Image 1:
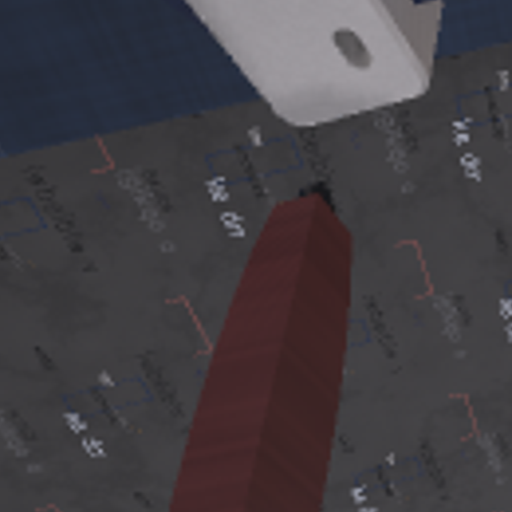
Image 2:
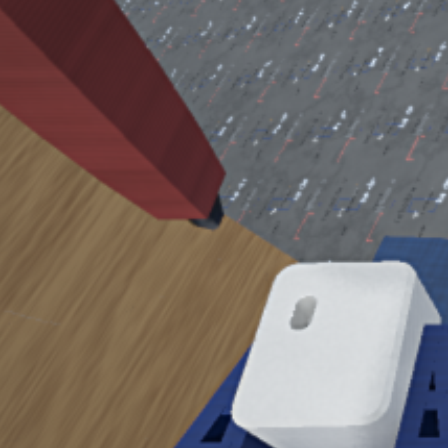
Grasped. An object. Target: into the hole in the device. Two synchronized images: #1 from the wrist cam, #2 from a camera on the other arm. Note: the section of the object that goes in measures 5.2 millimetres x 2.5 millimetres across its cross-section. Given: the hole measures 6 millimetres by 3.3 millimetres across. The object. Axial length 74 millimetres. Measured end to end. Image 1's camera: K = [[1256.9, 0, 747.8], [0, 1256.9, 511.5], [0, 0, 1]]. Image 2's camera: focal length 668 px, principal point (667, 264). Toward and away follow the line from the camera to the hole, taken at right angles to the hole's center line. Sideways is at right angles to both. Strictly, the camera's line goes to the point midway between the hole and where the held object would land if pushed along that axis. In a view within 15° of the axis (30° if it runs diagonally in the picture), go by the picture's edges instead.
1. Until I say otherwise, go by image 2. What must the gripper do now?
It's lined up and straight, so slide it straight in.
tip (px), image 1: (321, 188)
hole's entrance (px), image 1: (352, 49)
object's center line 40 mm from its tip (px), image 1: (252, 485)
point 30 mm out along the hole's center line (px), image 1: (312, 229)
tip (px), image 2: (216, 220)
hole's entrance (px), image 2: (303, 312)
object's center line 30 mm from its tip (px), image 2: (19, 10)
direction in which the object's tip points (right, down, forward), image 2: [-0.02, 0.53, 0.84]
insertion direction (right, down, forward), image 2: [-0.02, 0.54, 0.84]
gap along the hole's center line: 24 mm
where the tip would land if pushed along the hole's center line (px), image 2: (302, 313)
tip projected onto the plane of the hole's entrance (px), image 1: (352, 48)
